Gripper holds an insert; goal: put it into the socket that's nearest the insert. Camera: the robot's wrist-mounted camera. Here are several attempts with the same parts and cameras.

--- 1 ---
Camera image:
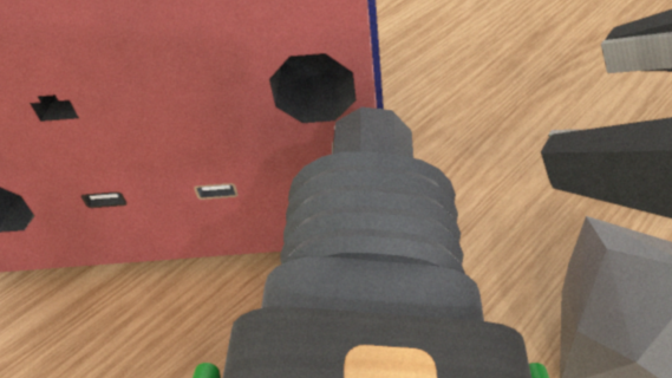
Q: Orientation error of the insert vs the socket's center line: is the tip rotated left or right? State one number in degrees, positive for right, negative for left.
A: +2
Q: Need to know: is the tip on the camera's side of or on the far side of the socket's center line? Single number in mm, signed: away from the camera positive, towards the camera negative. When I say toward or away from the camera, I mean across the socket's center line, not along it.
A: +7.0
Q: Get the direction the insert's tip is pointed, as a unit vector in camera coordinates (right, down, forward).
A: [0.00, -0.71, 0.70]

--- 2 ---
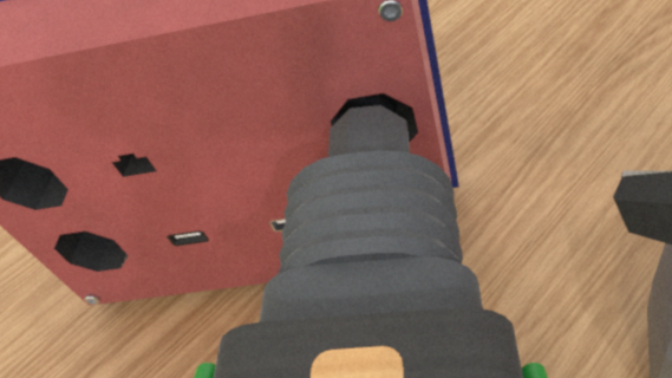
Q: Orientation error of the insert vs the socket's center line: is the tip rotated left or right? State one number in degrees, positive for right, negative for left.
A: 0
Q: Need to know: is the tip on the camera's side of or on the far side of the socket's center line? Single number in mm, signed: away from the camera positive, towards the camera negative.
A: -1.7
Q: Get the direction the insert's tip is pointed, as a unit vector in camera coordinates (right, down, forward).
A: [-0.01, -0.72, 0.70]

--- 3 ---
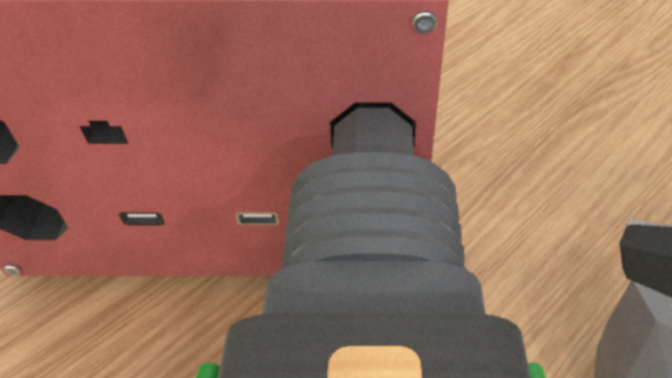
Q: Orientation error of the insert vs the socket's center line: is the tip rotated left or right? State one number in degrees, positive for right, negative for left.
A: 0
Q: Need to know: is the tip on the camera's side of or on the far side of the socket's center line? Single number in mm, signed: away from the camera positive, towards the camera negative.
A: 0.0
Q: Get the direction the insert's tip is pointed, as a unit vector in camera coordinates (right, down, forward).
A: [0.00, -0.71, 0.70]

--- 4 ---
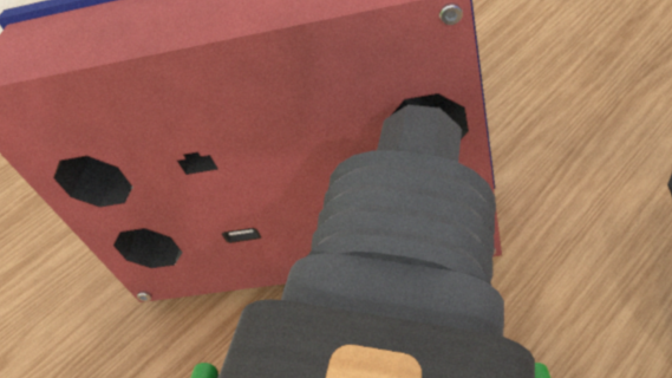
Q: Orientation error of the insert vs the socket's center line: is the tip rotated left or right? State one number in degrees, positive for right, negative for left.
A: +10
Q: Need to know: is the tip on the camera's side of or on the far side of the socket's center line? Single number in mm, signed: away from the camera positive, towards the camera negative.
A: -9.5
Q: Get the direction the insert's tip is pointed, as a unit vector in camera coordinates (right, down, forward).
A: [0.18, -0.72, 0.67]
